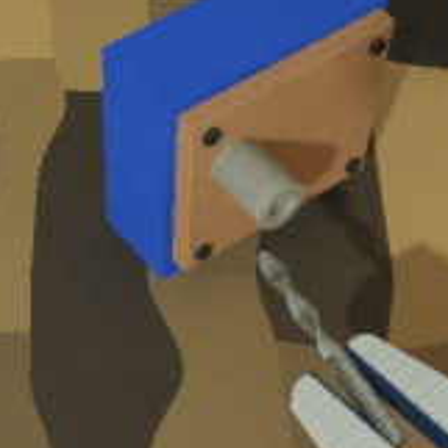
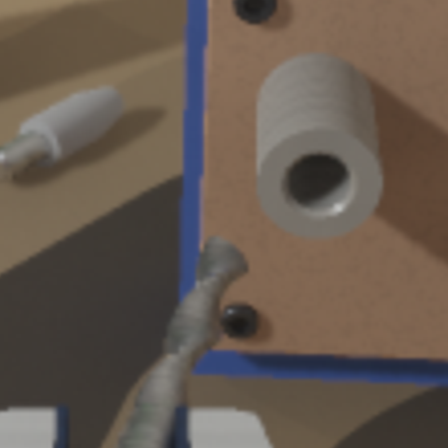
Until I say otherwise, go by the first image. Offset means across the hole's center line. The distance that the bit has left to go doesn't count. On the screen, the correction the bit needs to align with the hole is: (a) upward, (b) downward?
(a) upward
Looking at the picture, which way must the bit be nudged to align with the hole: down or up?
Up
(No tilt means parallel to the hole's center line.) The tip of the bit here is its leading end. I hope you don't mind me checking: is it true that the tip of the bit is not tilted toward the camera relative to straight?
Yes
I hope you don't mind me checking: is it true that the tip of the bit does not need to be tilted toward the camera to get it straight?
No
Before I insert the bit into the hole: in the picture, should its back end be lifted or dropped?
Lifted
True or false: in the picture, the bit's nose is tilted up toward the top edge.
True
